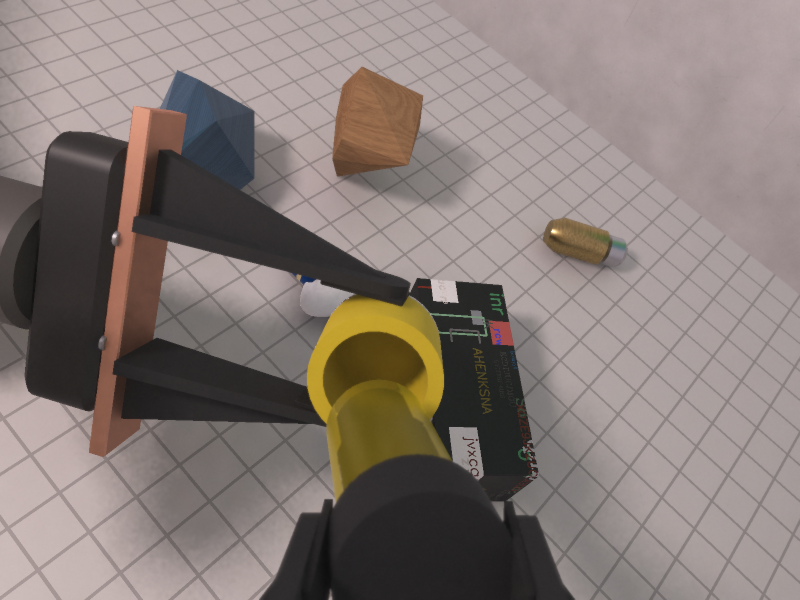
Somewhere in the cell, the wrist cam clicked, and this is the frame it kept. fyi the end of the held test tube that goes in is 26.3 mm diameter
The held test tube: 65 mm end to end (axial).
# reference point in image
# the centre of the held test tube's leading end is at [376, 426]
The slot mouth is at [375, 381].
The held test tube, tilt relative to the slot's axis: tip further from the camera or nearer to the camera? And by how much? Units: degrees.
Further, 5 deg

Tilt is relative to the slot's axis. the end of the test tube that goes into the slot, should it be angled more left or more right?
right

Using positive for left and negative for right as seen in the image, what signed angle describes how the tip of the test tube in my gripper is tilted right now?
10°

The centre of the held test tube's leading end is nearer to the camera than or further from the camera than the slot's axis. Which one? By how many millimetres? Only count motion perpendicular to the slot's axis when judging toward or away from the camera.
Further, 6.7 mm
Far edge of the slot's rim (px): [367, 429]
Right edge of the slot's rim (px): [427, 389]
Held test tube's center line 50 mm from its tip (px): [410, 530]
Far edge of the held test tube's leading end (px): [370, 467]
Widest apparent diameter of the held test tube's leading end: 90 px
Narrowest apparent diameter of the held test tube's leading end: 83 px
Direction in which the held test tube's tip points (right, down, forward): [-0.16, -0.20, 0.97]
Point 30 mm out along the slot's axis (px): [366, 429]

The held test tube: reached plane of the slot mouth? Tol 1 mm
No
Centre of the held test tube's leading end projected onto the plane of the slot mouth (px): [379, 404]
